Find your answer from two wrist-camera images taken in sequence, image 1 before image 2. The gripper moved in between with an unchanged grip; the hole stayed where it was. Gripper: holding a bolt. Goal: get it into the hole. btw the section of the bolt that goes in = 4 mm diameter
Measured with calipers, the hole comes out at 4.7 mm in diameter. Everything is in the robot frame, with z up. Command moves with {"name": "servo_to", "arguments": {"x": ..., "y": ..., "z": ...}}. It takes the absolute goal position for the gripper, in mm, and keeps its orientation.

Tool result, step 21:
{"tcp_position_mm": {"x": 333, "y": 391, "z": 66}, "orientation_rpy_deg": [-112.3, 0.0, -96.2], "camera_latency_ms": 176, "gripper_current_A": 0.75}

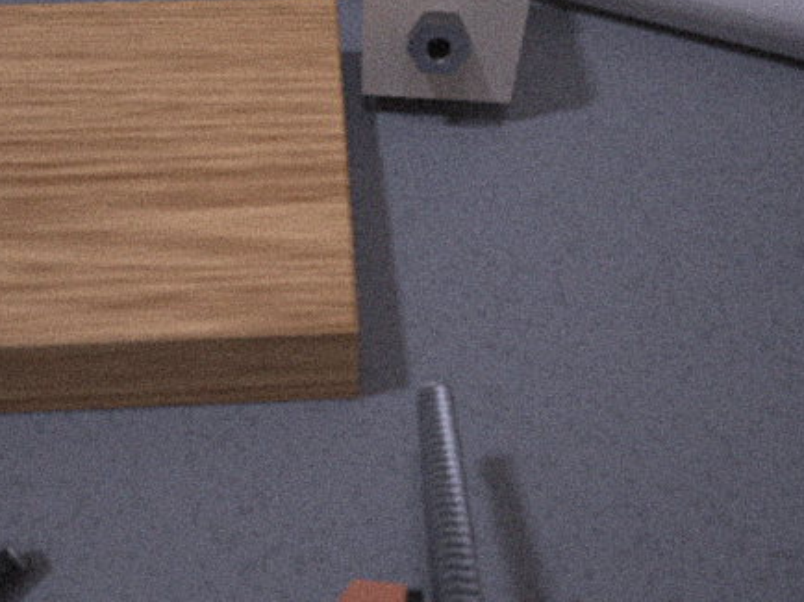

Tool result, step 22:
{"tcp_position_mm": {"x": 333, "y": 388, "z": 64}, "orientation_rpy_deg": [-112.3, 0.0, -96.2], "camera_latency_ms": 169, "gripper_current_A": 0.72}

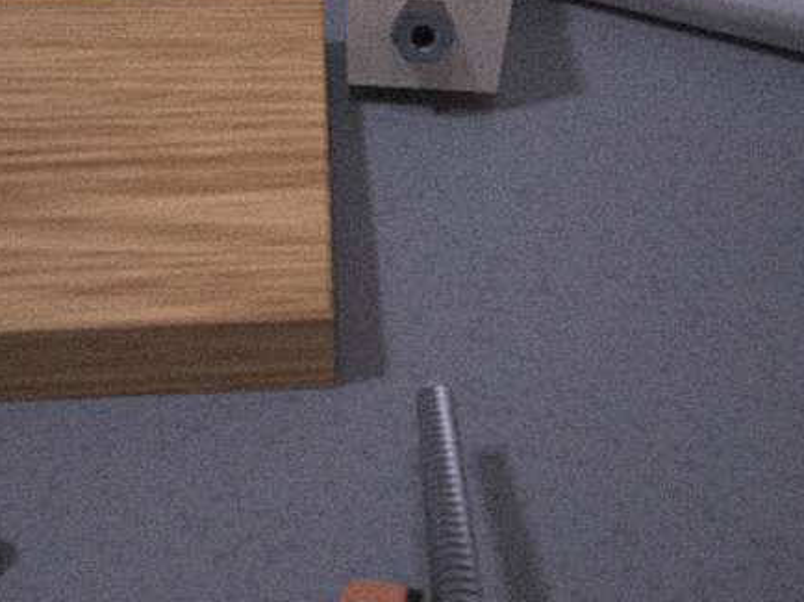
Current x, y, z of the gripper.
{"x": 333, "y": 388, "z": 64}
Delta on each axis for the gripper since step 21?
{"x": 0, "y": -3, "z": -2}
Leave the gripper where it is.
{"name": "servo_to", "arguments": {"x": 333, "y": 388, "z": 64}}
